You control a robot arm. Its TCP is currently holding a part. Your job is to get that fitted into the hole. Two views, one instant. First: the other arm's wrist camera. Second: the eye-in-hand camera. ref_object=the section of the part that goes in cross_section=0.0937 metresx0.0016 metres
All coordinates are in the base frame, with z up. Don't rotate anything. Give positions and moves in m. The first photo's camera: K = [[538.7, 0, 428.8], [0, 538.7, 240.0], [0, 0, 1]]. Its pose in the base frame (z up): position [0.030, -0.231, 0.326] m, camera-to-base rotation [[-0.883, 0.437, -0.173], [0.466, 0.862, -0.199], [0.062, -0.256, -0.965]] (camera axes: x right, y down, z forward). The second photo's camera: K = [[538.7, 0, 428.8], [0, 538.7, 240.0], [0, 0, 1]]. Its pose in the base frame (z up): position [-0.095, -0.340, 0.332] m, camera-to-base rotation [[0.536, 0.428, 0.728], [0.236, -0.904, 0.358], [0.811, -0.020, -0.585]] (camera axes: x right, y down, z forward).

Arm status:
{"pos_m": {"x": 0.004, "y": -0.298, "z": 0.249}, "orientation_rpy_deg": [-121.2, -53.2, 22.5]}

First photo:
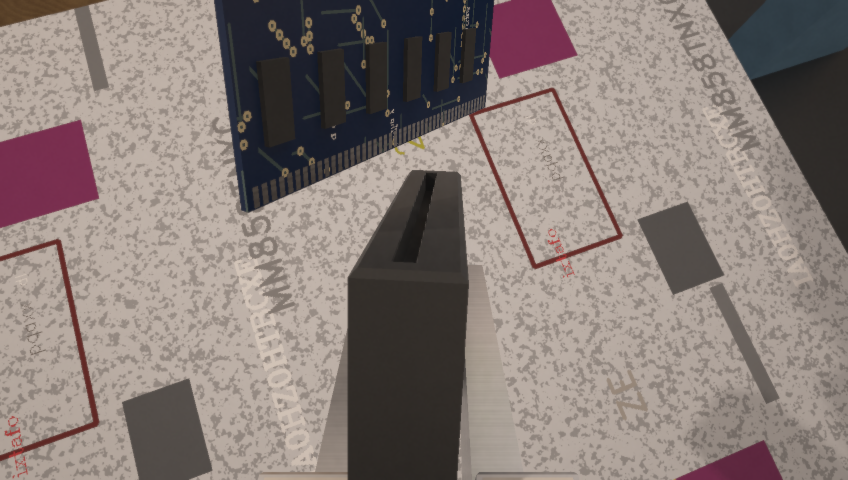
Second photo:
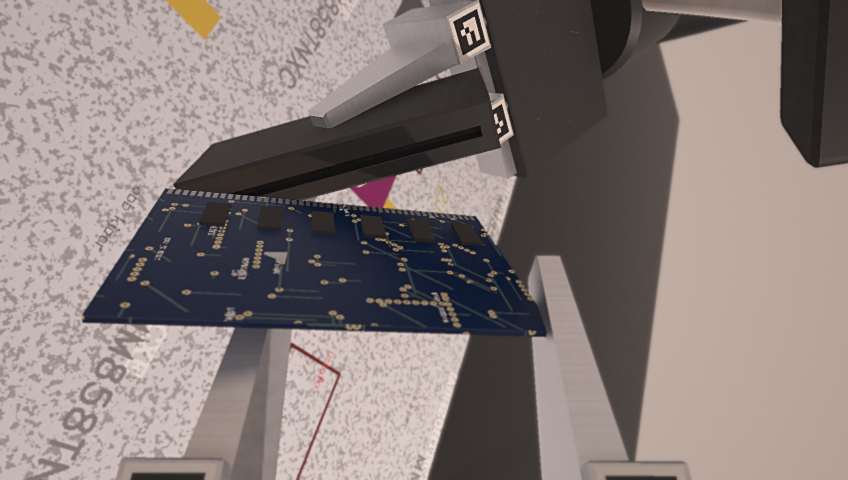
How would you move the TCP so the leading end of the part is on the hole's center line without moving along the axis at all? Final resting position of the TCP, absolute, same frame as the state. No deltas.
{"x": -0.001, "y": -0.294, "z": 0.251}
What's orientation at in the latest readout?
[-121.2, -53.2, 22.5]
